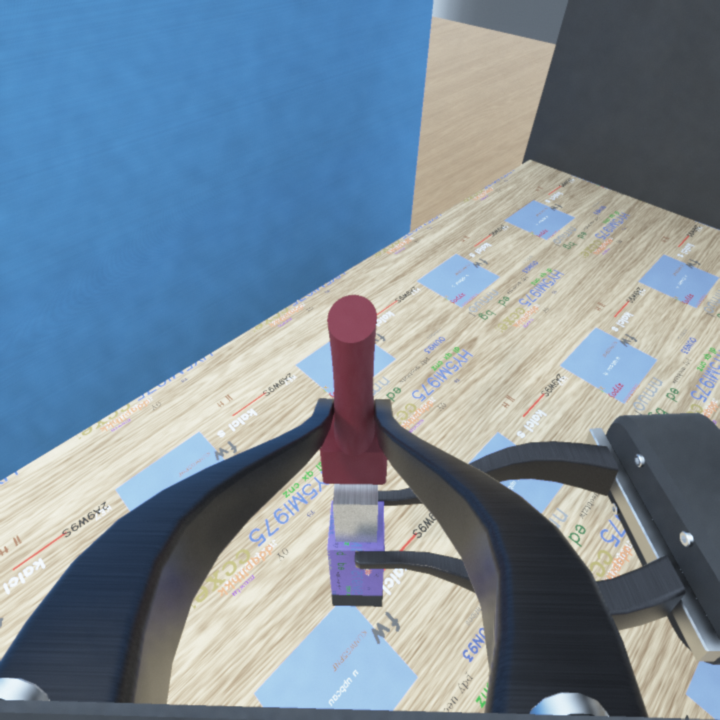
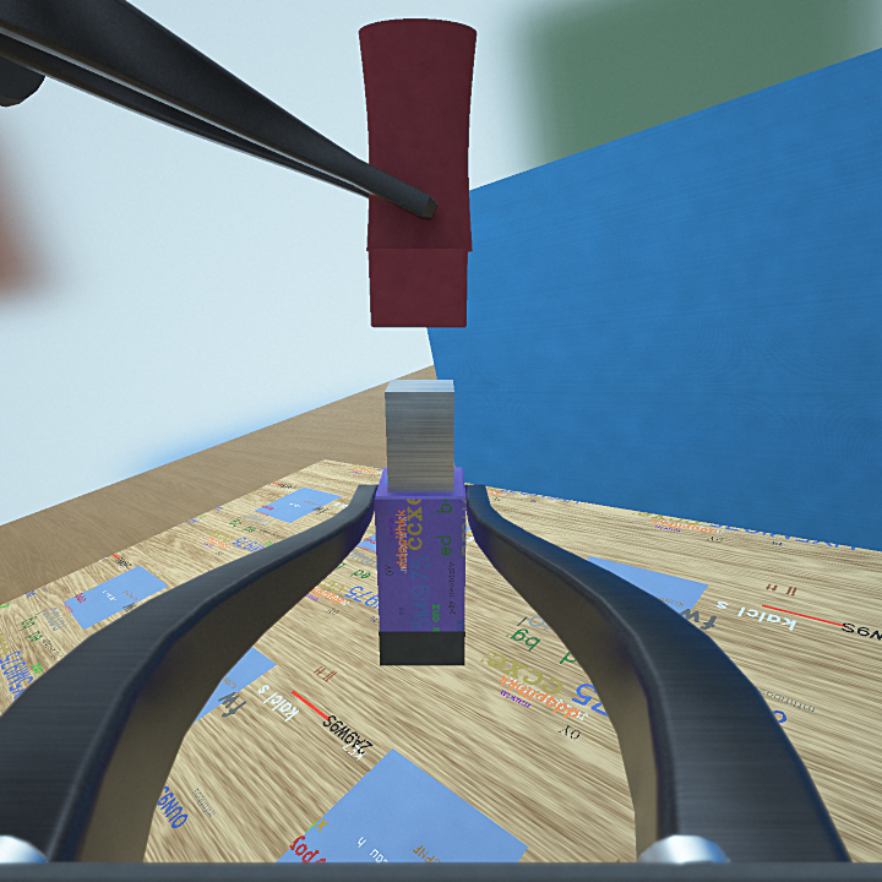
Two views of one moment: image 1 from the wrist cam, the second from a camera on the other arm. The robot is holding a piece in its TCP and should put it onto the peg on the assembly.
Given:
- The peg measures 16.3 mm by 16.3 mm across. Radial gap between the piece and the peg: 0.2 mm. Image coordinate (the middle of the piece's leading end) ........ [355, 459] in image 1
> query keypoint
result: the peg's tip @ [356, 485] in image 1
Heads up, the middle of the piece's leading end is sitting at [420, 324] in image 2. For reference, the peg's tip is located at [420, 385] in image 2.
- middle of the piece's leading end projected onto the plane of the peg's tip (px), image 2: [420, 385]
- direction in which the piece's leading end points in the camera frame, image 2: [0.00, 0.95, 0.30]
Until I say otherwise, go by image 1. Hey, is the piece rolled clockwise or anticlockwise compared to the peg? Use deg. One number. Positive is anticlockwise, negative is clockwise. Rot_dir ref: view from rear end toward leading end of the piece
0
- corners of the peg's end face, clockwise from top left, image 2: [390, 379], [452, 379], [454, 391], [384, 391]
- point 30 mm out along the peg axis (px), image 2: [419, 256]
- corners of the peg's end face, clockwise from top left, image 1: [335, 468], [377, 468], [378, 505], [332, 504]
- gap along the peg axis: 1.48 cm
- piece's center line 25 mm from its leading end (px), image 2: [419, 210]
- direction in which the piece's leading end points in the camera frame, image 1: [0.01, 0.78, 0.62]
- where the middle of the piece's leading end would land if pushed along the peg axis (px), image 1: [355, 485]
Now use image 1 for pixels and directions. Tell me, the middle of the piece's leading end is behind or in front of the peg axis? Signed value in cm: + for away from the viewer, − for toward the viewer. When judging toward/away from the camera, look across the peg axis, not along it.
0.00
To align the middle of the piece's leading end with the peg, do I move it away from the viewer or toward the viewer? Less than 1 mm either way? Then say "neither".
neither
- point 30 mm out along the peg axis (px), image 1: [354, 429]
